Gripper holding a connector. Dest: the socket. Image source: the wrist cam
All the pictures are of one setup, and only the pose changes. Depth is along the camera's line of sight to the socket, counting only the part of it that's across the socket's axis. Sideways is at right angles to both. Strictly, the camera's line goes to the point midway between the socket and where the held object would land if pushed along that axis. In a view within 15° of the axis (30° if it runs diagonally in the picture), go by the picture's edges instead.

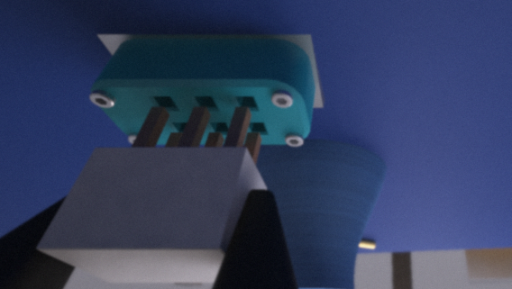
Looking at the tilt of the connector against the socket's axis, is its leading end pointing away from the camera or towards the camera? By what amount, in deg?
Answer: 0 deg
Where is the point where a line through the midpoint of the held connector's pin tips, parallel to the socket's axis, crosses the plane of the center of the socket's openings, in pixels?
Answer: (212, 116)
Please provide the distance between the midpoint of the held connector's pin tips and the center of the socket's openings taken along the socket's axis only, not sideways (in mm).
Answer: 3 mm

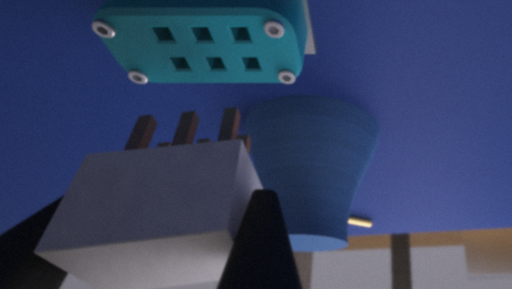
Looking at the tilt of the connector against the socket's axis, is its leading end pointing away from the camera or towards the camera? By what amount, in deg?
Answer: away, 8 deg
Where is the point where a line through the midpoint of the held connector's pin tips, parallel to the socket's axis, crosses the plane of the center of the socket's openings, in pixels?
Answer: (219, 75)
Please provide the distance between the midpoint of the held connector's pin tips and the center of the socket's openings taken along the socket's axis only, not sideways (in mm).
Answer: 24 mm

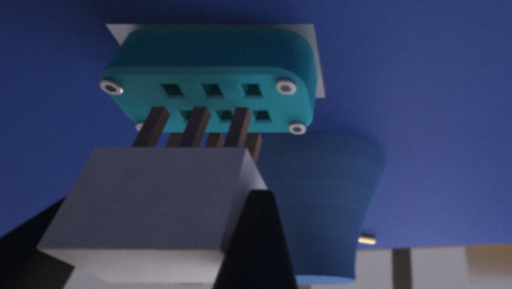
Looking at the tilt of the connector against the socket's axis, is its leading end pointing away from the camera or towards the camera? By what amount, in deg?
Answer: 0 deg
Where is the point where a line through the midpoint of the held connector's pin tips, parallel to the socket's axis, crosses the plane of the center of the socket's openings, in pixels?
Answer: (217, 104)
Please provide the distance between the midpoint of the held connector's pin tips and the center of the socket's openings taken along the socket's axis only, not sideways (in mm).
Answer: 8 mm

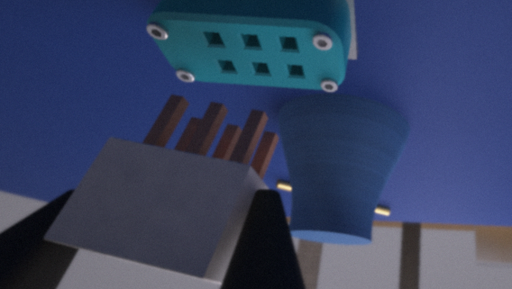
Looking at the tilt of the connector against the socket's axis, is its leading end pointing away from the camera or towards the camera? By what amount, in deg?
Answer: towards, 8 deg
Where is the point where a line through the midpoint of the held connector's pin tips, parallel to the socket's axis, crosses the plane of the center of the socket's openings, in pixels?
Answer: (250, 59)
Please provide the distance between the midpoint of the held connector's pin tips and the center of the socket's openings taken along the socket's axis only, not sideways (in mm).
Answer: 24 mm

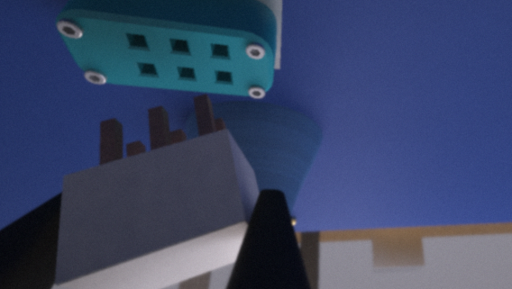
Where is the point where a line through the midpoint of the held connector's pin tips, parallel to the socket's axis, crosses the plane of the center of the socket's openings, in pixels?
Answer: (187, 65)
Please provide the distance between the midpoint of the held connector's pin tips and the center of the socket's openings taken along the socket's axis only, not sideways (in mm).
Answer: 25 mm

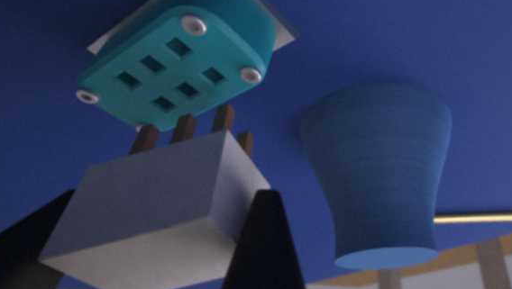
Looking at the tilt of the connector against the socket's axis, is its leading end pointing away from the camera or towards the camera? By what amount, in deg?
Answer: away, 10 deg
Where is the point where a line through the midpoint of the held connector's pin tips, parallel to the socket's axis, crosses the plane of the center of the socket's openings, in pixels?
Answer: (210, 106)
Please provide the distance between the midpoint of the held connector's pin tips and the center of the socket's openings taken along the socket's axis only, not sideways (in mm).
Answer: 11 mm

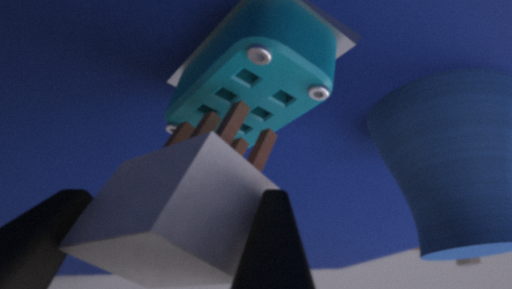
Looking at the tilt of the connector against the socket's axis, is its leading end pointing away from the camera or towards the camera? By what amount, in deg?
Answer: away, 5 deg
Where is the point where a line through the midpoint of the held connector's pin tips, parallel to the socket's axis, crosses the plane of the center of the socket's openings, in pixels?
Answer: (233, 111)
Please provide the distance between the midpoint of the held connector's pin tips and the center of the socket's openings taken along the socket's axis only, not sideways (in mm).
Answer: 7 mm

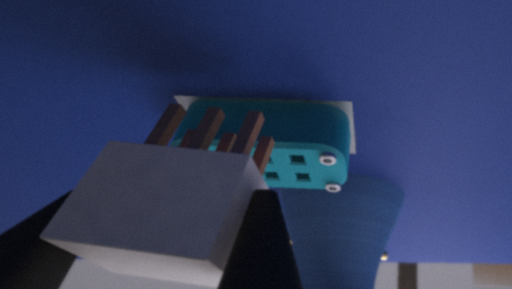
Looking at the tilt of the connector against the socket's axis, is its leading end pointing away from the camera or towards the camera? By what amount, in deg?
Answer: towards, 2 deg
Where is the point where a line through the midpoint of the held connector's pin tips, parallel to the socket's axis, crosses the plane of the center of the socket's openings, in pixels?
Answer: (226, 120)
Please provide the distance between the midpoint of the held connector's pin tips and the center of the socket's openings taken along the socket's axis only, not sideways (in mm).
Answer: 1 mm
